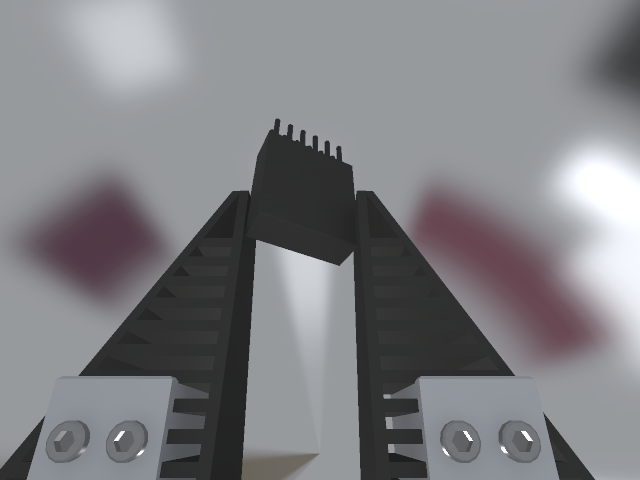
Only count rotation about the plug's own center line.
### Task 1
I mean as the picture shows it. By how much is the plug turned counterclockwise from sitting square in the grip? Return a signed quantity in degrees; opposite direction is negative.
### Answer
-28
